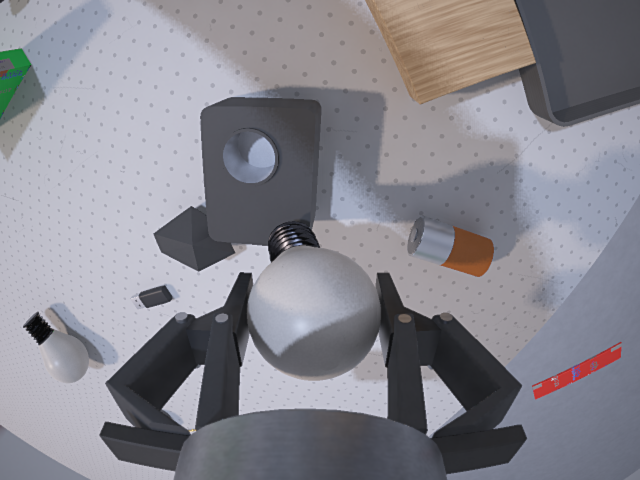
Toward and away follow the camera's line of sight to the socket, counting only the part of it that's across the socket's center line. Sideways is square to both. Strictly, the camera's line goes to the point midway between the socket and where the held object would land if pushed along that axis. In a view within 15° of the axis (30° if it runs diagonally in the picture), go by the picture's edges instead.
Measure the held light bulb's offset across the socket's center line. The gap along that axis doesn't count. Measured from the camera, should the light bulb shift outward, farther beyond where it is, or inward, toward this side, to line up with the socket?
Inward

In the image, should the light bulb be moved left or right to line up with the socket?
Left

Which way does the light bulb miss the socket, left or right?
right

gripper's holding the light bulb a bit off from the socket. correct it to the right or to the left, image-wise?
to the left

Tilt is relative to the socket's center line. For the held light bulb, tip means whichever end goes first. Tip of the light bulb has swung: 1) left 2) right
1

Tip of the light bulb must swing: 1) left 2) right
2

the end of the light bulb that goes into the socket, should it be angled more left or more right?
right
